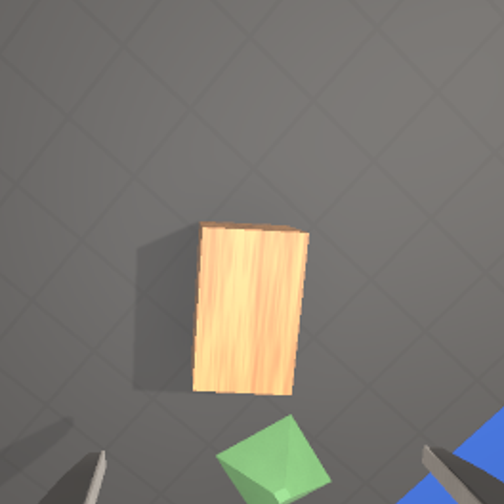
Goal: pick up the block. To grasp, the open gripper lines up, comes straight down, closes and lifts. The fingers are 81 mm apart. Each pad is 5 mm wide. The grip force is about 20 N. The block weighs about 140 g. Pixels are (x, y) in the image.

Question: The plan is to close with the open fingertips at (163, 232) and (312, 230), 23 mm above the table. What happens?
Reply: It's held firmly, and lifts cleanly.
